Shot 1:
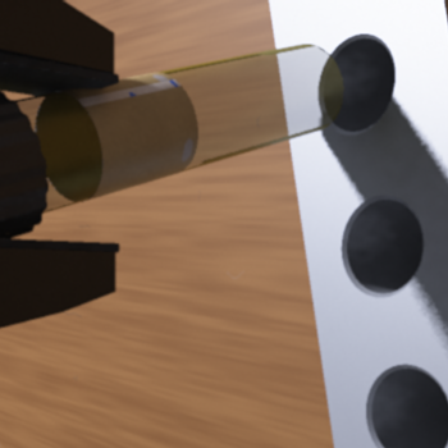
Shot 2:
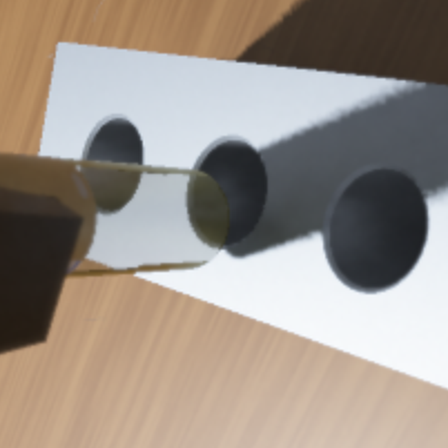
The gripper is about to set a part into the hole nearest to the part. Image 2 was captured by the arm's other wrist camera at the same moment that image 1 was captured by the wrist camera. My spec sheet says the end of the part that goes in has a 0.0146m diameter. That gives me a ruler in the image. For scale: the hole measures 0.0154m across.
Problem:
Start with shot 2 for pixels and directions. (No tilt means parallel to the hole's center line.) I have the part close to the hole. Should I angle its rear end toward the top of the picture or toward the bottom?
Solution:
Top
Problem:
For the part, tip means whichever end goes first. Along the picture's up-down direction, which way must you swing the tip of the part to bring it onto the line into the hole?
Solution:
Downward
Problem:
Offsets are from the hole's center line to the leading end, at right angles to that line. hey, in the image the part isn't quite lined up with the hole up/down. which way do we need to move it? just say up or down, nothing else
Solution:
up
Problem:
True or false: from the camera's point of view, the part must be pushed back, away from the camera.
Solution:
False
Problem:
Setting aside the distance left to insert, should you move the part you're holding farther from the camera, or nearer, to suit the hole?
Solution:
Nearer
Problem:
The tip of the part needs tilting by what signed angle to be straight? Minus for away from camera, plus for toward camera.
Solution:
+17°
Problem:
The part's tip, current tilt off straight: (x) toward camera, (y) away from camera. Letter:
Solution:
y
